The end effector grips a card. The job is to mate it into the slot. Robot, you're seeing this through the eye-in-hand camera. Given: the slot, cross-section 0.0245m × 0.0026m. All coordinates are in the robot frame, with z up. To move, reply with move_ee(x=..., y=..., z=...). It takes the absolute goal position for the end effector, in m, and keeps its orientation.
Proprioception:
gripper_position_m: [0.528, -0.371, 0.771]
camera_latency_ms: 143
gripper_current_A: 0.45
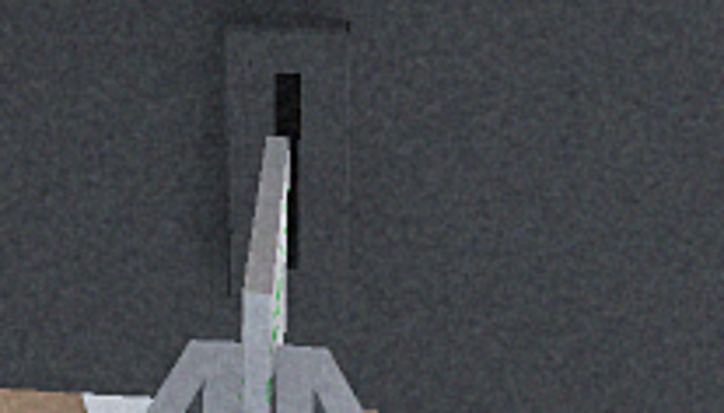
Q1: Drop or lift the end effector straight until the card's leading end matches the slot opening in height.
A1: move_ee(x=0.528, y=-0.371, z=0.759)
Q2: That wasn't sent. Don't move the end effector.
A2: move_ee(x=0.528, y=-0.371, z=0.771)
